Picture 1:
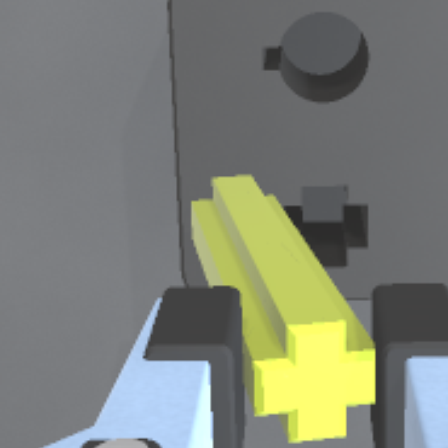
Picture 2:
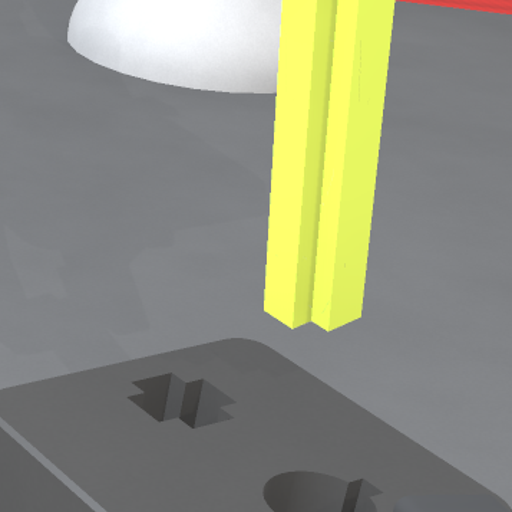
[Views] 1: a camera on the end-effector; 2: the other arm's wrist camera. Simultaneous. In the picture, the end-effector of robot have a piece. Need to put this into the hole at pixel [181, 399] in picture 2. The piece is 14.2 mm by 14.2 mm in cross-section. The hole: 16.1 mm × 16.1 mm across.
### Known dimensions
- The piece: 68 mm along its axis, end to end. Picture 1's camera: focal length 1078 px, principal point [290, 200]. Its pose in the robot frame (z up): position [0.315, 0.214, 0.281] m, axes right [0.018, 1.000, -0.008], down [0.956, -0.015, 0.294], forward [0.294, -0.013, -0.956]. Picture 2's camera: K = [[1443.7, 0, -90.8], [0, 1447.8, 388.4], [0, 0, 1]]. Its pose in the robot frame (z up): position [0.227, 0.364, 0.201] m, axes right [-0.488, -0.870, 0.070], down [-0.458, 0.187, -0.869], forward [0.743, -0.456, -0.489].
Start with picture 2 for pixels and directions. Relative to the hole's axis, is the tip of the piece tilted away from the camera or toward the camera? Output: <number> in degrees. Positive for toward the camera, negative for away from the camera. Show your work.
If it were straight, the piece would be seen about 66° from end-on
It's seen about 57° from end-on
Its tail end leans 66 - 57 = 9° toward the camera, so its tip points away from the camera
Answer: -9
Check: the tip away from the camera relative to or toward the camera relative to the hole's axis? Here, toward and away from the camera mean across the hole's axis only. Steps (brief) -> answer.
Picture 2: tip at [312, 308], hole at [181, 399]
Picture 1: tip at [232, 215], hole at [324, 227]
Let g be the gap along the axis, d the offset away from picture 2's camera, and s the offset to the right in picture 2
s ≈ 17.1 mm
In picture 2 it looks 17.8 mm out along the axis: 0.88 g + 0.47 d - 0.02 s = 17.8
In picture 1 it looks -15.6 mm across the axis (right is positive): -0.76 d - 0.65 s = -15.6
Solving: g = 17.5 mm, d = 5.9 mm
Answer: Away
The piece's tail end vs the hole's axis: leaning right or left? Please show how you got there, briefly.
Tip at [312, 308]
30 mm back along its center line: [326, 136]
If it were straight, that would be at [354, 126]
The difference has a component of 25.9 px left
At about 7.04 px/mm, that's 25.9 / 7.04 = 3.7 mm
Its tail end leans asin(3.7 / 30) = 7° that way, so its tip points right
Answer: Left
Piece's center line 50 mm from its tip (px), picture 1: [287, 323]
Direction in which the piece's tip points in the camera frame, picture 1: [-0.19, -0.26, 0.95]
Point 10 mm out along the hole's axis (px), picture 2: [192, 345]
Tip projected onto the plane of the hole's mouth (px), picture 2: [290, 404]
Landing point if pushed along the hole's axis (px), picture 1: [237, 186]
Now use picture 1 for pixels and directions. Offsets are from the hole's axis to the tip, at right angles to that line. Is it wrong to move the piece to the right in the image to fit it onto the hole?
No
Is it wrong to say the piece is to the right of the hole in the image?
Yes
